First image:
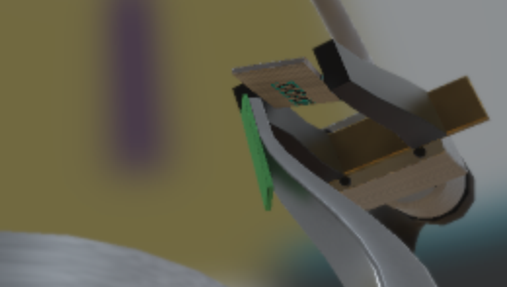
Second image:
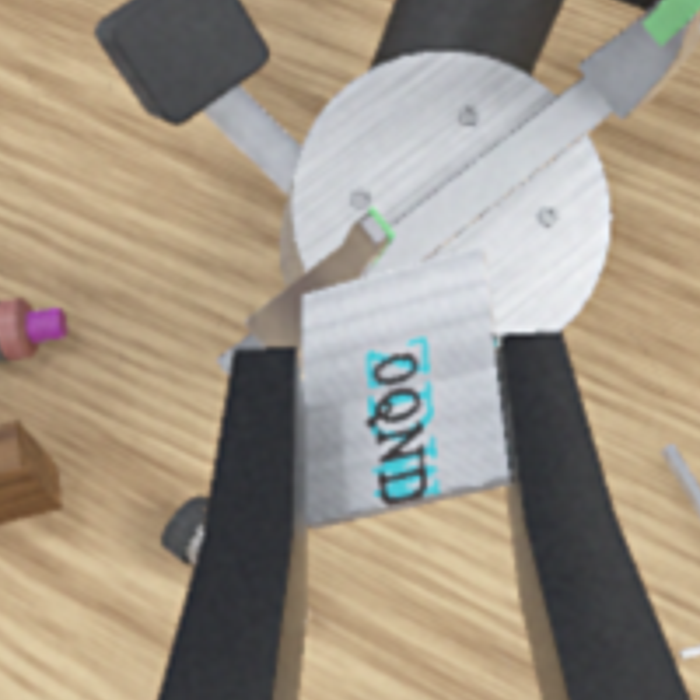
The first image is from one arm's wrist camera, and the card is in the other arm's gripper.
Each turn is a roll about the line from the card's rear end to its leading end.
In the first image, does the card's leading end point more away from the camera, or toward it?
Toward

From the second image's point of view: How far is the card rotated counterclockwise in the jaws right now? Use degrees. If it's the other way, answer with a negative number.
20
